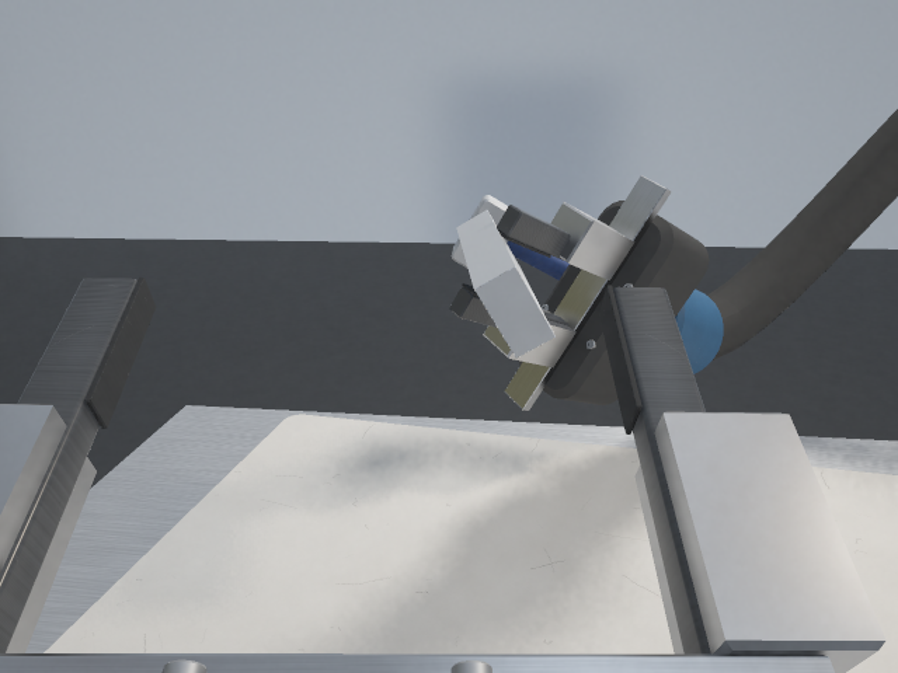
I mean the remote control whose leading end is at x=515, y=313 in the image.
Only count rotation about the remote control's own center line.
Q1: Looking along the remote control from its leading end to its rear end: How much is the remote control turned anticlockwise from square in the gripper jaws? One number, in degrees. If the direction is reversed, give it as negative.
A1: -30
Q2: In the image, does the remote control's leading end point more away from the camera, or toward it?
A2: toward
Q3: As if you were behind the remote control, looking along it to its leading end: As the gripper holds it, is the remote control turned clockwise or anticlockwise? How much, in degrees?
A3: anticlockwise, 30°
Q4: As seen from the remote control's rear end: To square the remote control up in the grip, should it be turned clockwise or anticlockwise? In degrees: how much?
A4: clockwise, 30°
